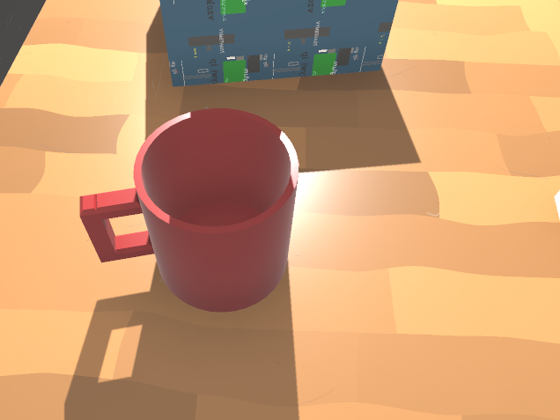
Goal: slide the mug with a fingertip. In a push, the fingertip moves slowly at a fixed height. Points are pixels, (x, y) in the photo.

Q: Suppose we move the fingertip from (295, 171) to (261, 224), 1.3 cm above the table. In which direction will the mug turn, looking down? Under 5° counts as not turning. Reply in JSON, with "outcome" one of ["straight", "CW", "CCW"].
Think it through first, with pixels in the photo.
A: In the photo, it goes mostly down.
The center of mass is at (208, 222). Projected to the push's height, it's at (210, 241).
The push's line passes right of the center of mass.
Pushing down, right of the center of mass, turns it clockwise.
Answer: {"outcome": "CW"}
